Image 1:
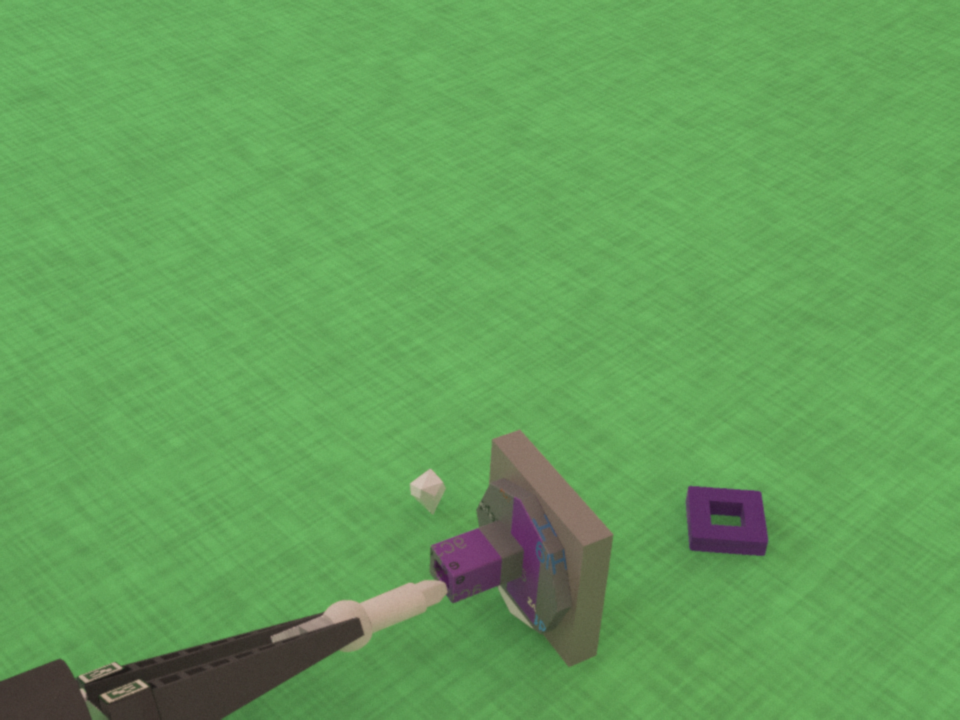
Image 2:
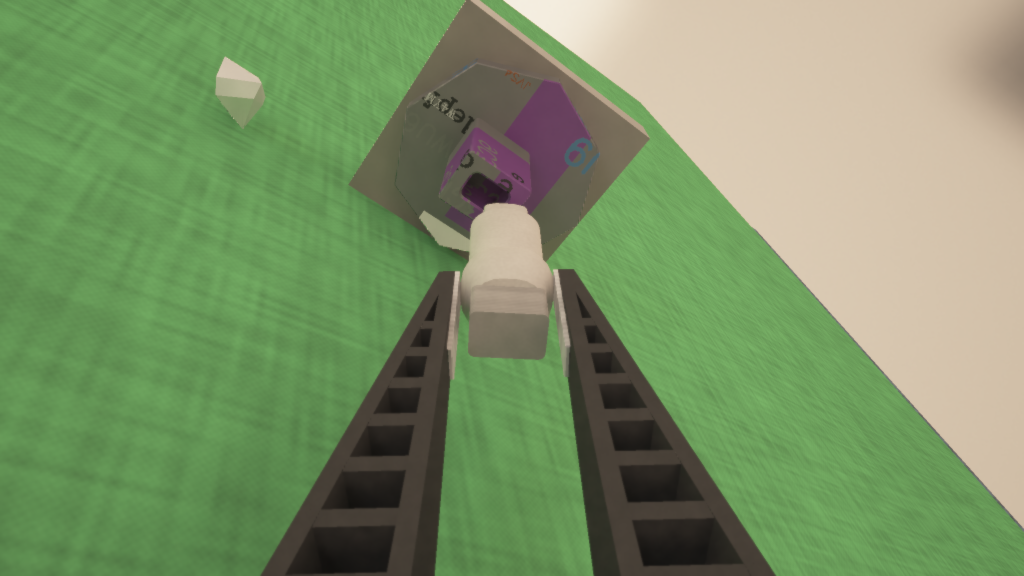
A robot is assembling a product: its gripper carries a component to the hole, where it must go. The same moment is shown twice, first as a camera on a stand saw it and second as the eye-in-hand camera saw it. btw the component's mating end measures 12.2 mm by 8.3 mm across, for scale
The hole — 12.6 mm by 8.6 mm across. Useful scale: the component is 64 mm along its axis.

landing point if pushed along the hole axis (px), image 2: (504, 207)
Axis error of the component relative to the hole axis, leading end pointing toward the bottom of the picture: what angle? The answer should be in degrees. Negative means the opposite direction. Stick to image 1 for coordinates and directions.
-1
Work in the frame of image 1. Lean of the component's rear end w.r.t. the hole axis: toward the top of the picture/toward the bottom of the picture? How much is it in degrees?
1° down
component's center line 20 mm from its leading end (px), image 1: (402, 603)
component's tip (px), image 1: (443, 586)
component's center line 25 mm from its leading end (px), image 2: (505, 249)
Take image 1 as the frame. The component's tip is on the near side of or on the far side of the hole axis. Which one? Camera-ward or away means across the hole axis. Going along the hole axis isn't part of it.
near side
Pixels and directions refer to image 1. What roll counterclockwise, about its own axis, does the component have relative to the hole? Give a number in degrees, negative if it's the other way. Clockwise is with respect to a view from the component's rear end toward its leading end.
32
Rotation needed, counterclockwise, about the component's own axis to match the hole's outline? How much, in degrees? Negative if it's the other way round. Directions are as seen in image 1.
-32
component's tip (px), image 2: (504, 210)
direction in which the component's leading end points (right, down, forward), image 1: [0.85, -0.28, 0.44]
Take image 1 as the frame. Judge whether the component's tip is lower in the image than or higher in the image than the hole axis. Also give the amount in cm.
0.51 cm lower
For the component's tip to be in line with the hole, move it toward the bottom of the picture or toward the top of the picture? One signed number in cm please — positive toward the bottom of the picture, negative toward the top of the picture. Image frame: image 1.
-0.51
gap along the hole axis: 0.28 cm
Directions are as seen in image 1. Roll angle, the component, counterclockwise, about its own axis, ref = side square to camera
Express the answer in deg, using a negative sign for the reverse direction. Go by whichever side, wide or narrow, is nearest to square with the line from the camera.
-19
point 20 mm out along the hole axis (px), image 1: (400, 590)
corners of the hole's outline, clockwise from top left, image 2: (475, 171), (511, 195), (494, 217), (458, 194)
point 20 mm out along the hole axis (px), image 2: (481, 222)
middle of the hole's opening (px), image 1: (441, 574)
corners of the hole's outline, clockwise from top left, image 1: (434, 558), (448, 577), (447, 590), (434, 572)
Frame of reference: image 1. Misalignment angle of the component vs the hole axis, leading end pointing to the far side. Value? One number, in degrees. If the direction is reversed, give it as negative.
1
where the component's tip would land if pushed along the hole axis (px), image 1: (448, 584)
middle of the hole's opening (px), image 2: (484, 194)
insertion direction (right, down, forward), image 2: [0.00, -0.49, 0.87]
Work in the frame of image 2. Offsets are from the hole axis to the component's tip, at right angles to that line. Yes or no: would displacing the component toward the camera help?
Yes
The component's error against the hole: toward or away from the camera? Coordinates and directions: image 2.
Away
